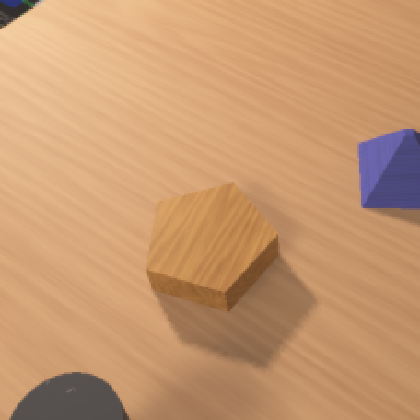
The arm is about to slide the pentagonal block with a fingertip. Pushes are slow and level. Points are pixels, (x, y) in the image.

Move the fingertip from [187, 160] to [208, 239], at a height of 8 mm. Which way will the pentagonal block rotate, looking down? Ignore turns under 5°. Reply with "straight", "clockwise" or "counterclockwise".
straight
